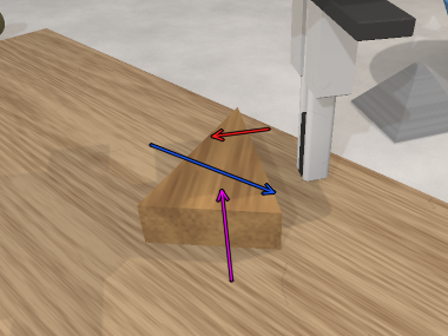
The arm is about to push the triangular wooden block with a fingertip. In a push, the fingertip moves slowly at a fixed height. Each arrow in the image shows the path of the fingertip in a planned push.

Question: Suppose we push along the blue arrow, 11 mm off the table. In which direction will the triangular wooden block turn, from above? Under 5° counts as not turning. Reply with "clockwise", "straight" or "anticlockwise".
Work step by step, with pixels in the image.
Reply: The push goes from (151, 144) to (273, 192).
In the image, it goes mostly right.
The center of mass is at (222, 185).
The push's line passes above the center of mass.
Pushing right, above the center of mass, turns it clockwise.
Answer: clockwise
